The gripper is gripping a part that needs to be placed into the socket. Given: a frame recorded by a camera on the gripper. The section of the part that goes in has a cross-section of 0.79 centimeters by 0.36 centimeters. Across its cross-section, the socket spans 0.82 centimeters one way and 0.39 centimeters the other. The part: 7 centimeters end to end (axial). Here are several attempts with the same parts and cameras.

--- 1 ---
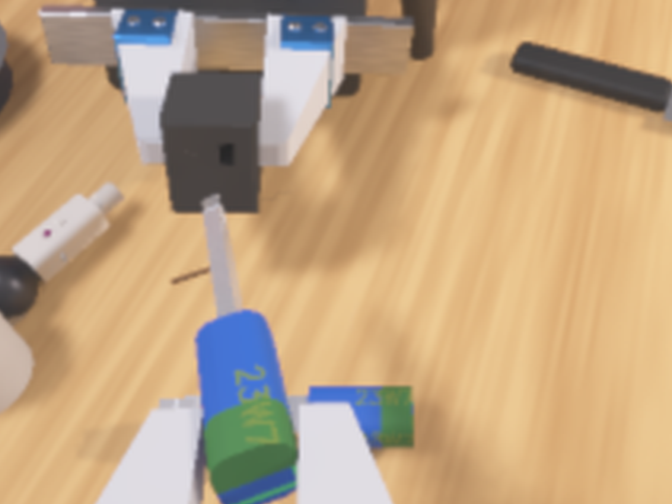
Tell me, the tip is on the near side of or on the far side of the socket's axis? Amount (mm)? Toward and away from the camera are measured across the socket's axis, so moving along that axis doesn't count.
Near side, 4.4 mm
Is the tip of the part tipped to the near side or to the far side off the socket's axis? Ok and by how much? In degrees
Far side, 11°

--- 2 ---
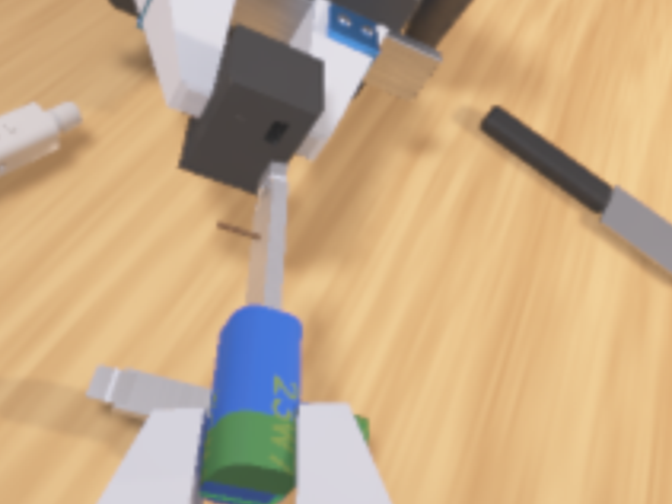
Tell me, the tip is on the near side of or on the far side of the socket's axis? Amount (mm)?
0.0 mm
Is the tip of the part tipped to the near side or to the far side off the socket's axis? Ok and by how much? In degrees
0°

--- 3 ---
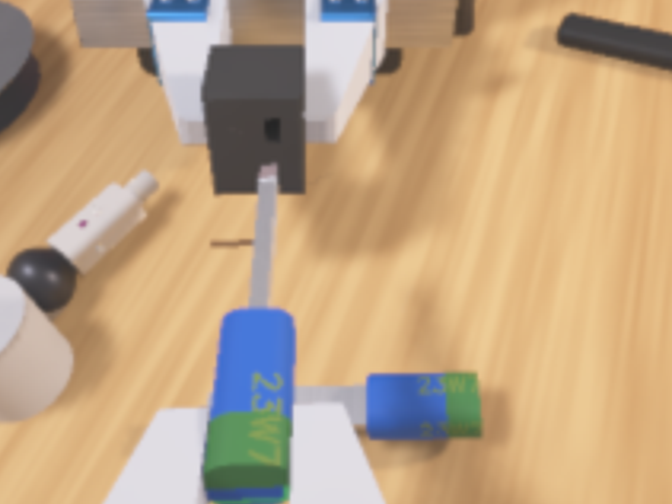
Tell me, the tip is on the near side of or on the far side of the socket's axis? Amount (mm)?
0.0 mm
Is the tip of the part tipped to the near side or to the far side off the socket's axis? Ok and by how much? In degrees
0°

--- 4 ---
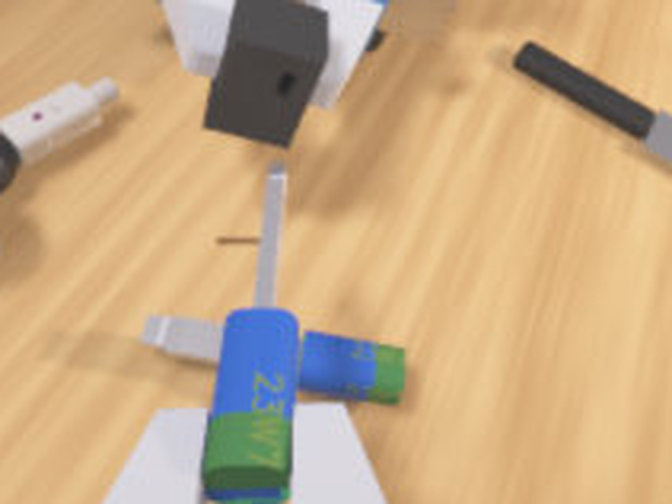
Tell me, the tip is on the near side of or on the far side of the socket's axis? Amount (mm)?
Far side, 3.1 mm
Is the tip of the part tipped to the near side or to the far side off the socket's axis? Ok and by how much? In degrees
Far side, 3°

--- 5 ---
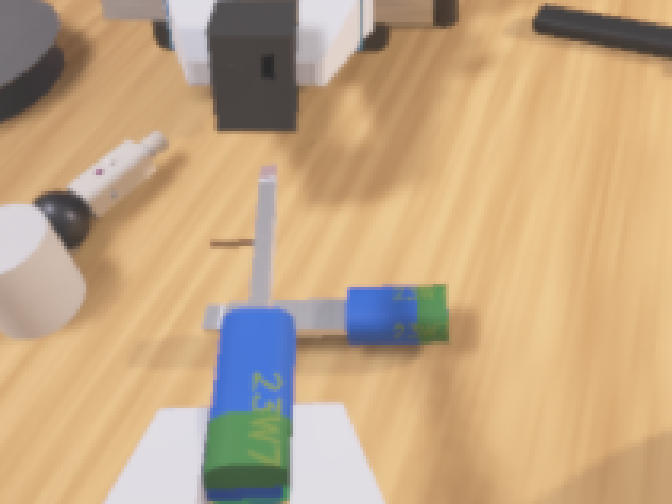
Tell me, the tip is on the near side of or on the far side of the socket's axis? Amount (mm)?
Far side, 0.5 mm
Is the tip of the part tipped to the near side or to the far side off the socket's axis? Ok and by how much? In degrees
Near side, 5°

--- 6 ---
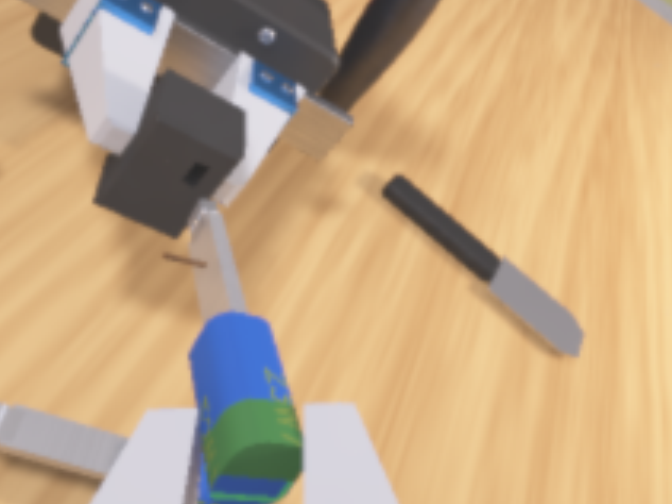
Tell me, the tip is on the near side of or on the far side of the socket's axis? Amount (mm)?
Near side, 2.9 mm
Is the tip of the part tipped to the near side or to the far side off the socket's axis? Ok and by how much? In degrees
Far side, 7°

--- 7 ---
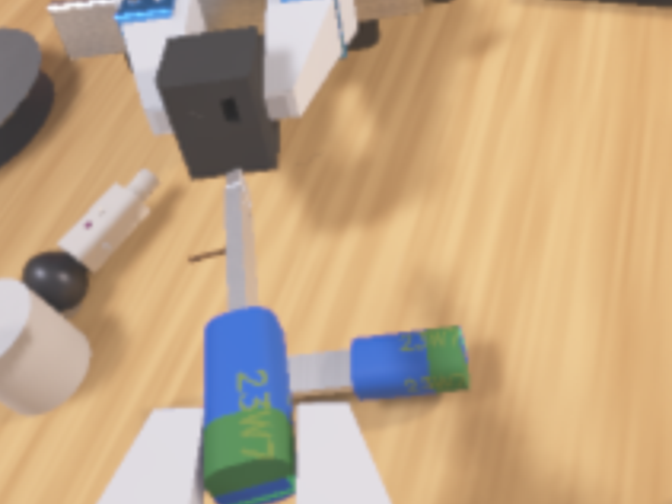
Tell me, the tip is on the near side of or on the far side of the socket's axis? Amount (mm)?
Far side, 0.6 mm
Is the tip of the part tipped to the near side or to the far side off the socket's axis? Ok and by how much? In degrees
Far side, 2°

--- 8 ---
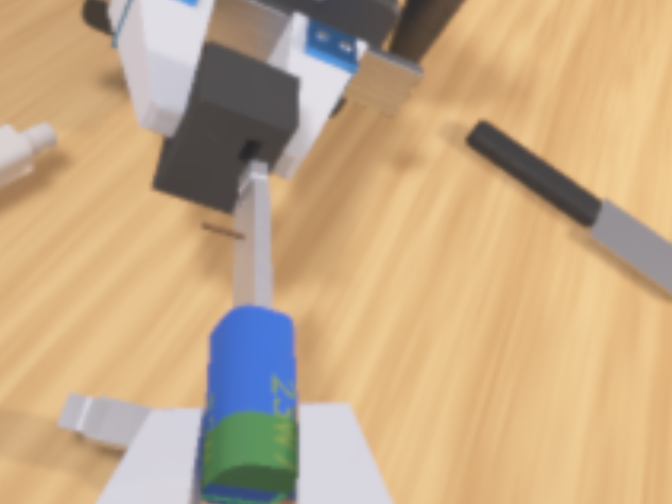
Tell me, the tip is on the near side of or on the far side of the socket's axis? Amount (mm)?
Near side, 1.9 mm
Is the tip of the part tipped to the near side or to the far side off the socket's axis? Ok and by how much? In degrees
Near side, 1°
